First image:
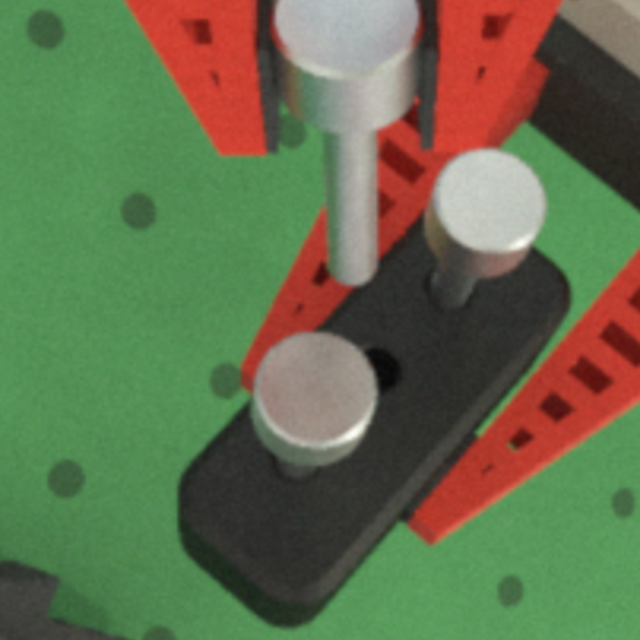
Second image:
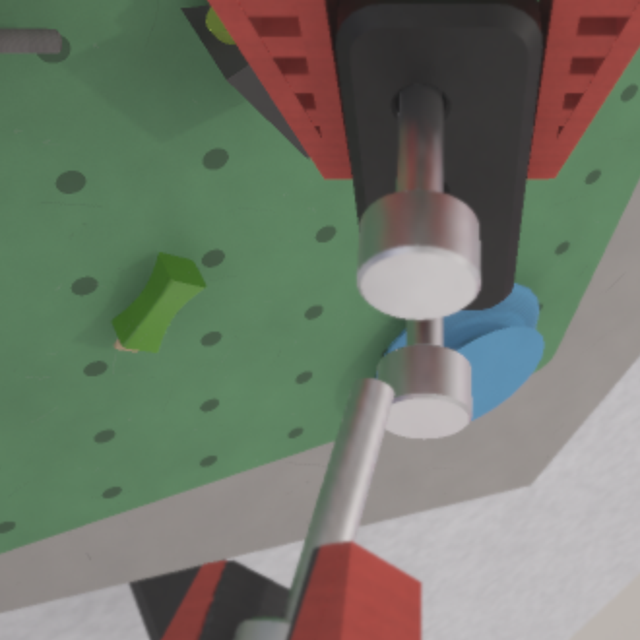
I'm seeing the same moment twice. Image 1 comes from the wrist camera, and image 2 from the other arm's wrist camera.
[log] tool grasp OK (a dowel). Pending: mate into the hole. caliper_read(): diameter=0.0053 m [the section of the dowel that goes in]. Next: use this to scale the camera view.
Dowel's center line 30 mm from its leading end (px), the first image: [348, 86]
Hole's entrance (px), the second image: [423, 192]

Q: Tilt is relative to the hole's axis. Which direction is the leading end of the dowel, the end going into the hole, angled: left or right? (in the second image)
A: right

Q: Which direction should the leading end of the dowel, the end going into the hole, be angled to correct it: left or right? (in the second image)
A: left
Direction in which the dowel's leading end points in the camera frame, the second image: [0.19, -0.81, 0.55]
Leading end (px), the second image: [373, 390]
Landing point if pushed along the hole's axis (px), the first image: [327, 354]
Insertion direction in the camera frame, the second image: [-0.01, -0.86, 0.51]
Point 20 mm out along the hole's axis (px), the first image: [397, 313]
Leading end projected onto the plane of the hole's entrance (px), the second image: [380, 205]
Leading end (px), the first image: [352, 264]

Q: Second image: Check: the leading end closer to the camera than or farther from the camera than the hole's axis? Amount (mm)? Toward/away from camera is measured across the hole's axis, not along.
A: Farther, 3.1 mm

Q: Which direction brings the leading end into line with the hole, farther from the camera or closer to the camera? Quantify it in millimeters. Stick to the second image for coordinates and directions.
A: Closer, 3.1 mm
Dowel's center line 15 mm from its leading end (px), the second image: [341, 499]
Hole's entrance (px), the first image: [376, 368]
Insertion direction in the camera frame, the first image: [-0.13, 0.32, 0.94]
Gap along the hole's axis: 29.6 mm

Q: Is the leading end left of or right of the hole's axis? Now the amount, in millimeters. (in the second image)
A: Left, 5.9 mm

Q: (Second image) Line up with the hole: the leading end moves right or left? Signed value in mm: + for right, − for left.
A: +5.9
